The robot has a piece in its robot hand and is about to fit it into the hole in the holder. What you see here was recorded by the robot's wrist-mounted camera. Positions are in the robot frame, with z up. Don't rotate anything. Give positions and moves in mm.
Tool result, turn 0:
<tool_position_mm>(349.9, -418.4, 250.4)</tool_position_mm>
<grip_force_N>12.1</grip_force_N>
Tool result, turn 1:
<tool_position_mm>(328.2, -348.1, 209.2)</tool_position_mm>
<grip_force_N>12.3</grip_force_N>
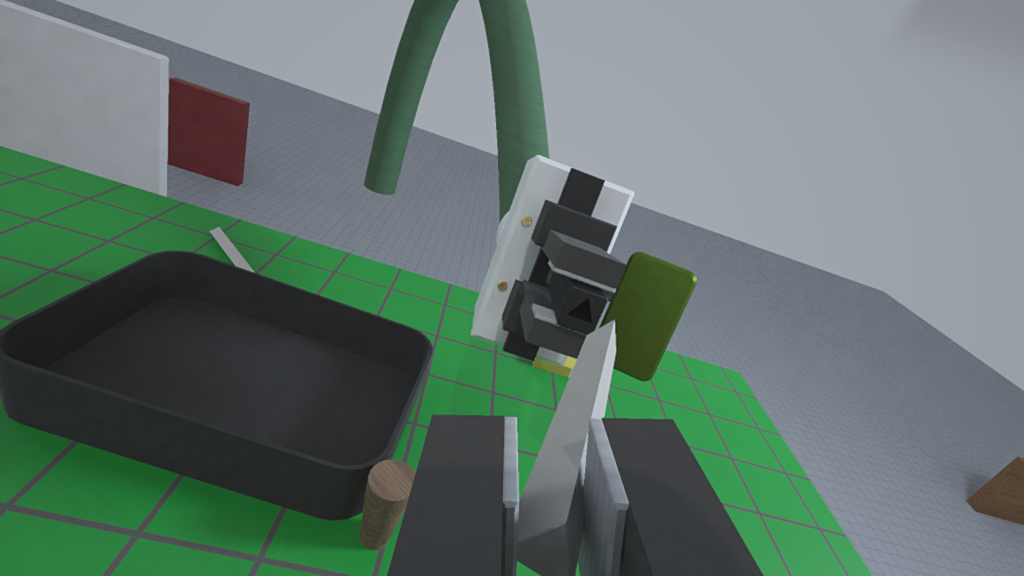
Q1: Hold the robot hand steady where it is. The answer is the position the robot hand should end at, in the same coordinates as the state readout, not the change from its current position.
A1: (328.2, -348.1, 209.2)
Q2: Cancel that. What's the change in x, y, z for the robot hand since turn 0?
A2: (-21.7, 70.3, -41.2)
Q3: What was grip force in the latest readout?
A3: 12.3 N
